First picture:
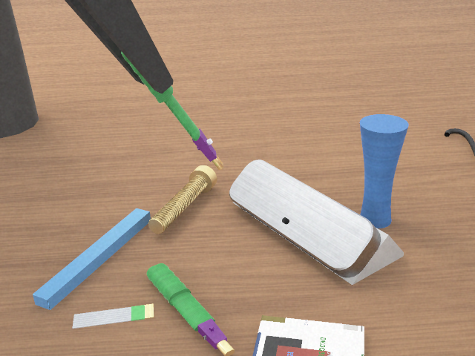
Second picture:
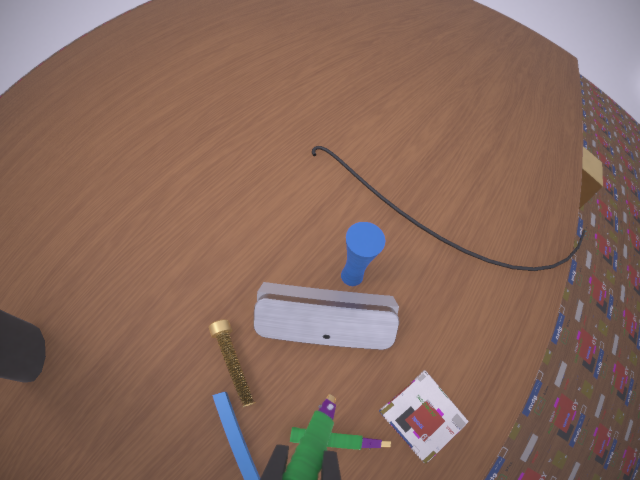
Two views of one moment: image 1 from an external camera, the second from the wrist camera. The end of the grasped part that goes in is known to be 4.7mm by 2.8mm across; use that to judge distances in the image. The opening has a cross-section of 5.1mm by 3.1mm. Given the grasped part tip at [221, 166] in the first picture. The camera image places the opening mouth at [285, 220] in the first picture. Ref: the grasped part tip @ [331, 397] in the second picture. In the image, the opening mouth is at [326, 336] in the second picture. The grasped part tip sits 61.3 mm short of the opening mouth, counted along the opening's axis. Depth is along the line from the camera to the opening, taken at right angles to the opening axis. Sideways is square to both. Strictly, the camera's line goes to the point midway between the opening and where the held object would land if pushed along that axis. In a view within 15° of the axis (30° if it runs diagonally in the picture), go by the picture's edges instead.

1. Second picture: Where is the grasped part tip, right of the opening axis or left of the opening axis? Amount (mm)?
3 mm right
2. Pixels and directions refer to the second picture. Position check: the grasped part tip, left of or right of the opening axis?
Right
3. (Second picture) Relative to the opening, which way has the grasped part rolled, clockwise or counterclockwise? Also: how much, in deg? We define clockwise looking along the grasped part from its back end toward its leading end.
Hard to tell from this view: somewhere between 45° clockwise and 12° clockwise. I'd look again from closer, or from another side.
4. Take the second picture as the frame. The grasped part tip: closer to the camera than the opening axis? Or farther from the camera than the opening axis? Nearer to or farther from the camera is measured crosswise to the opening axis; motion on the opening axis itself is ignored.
Farther
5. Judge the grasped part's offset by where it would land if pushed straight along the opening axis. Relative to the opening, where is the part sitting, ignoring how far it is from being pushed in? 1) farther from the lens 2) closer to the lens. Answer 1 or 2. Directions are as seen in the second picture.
1
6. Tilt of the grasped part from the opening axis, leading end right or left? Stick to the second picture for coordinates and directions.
Right
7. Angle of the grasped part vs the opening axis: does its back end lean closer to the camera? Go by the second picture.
Yes
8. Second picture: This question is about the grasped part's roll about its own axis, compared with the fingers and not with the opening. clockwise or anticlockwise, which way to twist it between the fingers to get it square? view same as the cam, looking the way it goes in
anticlockwise
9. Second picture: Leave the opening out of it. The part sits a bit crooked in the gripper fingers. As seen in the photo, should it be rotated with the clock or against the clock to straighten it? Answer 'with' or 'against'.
against
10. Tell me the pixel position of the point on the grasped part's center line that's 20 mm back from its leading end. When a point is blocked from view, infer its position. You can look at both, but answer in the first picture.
[195, 134]
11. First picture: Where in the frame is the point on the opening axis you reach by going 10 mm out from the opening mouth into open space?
[276, 212]
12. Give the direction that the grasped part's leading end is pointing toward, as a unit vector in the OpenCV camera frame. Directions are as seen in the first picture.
[0.52, 0.69, 0.51]
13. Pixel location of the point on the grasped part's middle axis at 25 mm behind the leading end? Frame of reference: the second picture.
[321, 423]
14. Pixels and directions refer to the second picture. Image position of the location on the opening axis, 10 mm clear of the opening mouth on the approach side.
[326, 344]
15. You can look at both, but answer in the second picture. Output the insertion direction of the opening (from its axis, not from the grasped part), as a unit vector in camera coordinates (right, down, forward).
[0.03, -0.18, 0.98]
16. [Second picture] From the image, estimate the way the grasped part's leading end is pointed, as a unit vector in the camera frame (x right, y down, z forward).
[0.19, 0.03, 0.98]
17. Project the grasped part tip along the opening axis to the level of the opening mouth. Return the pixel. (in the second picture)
[331, 339]
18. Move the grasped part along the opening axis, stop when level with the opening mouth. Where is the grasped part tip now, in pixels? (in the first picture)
[287, 226]
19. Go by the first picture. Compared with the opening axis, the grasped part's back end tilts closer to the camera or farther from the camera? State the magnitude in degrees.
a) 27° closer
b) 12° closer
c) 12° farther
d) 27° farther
c
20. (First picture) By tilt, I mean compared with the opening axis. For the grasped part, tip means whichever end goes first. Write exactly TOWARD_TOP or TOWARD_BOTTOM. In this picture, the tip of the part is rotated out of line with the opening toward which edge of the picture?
TOWARD_BOTTOM
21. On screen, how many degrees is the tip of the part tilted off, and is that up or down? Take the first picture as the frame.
9°, down
